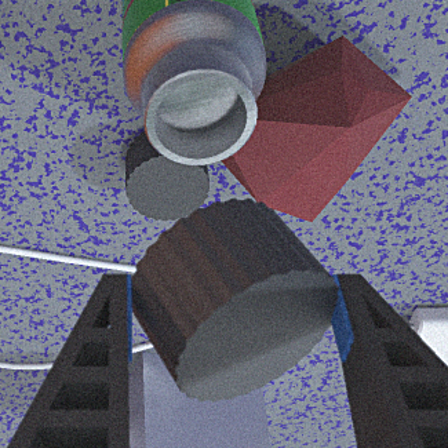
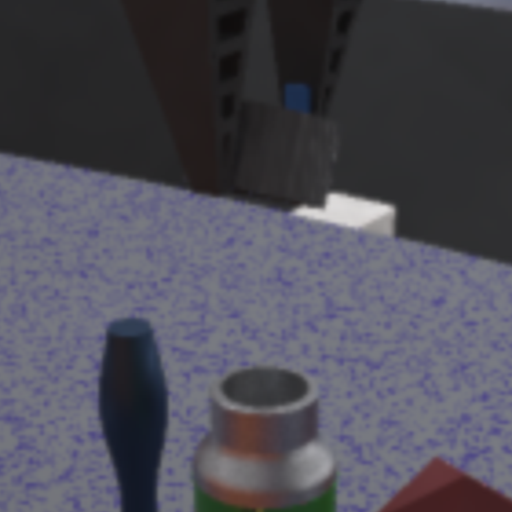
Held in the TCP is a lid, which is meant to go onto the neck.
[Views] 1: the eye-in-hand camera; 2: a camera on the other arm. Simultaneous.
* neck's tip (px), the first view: (200, 121)
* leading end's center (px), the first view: (206, 268)
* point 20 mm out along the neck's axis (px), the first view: (207, 172)
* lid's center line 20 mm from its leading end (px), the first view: (259, 340)
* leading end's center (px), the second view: (254, 194)
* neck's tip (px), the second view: (265, 386)
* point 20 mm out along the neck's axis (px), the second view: (264, 314)
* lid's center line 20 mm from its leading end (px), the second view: (271, 112)
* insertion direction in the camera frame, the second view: [0.00, 0.82, 0.57]
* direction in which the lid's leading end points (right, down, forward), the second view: [-0.21, 0.95, 0.23]
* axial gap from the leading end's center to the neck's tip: 51.8 mm
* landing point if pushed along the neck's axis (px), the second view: (254, 390)
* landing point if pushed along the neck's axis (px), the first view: (189, 116)
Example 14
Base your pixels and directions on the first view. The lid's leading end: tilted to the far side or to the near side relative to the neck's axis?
near side
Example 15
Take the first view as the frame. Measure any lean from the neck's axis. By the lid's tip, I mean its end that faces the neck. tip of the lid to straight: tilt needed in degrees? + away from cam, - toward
+5°
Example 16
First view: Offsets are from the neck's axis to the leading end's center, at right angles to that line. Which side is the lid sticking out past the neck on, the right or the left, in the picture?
left
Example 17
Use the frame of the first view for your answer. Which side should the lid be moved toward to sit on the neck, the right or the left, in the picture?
right
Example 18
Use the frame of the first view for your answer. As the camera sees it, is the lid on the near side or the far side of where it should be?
the near side
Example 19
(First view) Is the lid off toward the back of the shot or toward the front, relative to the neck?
Toward the front
